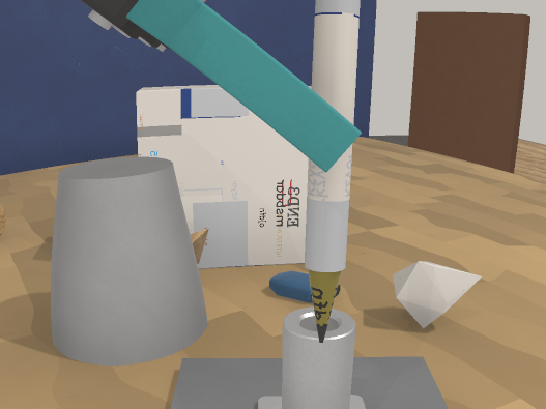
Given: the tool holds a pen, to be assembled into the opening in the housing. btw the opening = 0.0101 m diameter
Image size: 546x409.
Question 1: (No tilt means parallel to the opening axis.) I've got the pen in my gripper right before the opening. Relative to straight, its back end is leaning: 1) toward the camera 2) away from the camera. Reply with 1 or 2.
2

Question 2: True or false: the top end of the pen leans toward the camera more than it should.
False

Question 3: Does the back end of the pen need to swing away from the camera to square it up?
No

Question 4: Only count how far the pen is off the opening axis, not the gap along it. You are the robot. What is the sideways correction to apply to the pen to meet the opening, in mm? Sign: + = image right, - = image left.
-1 mm

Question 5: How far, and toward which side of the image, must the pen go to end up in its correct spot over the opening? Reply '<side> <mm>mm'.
left 1mm

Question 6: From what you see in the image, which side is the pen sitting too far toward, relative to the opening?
The right

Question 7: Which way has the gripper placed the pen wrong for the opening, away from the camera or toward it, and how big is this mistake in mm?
Toward the camera, 12 mm.

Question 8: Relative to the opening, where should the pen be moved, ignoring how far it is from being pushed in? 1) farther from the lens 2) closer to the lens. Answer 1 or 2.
1
